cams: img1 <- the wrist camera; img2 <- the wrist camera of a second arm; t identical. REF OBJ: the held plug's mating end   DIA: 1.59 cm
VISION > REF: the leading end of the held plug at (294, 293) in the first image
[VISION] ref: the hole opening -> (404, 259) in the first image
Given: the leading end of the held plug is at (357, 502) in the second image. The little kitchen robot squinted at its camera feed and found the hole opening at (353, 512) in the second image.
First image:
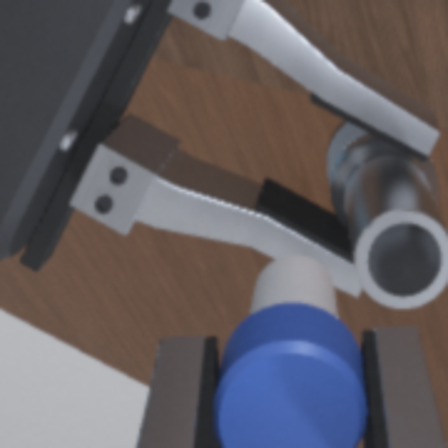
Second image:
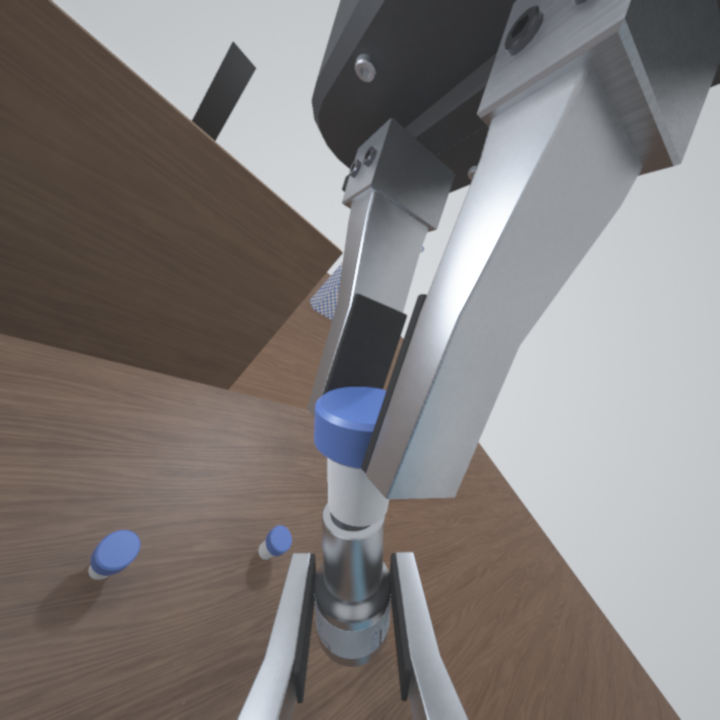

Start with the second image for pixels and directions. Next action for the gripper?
Tilt the held plug's rear end 3.8 deg to the left, pivoting on its tip. Move the held plug 1 mm to the left and 27 mm further from the camera. Then push it straight in.
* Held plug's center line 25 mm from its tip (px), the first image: (289, 414)
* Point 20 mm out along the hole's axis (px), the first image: (422, 322)
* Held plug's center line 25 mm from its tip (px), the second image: (366, 406)
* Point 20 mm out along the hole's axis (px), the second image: (353, 463)
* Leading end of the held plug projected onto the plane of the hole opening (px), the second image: (357, 590)
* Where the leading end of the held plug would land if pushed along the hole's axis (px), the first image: (293, 212)

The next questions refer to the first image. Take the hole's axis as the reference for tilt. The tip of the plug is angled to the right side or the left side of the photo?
It is angled to the right side.
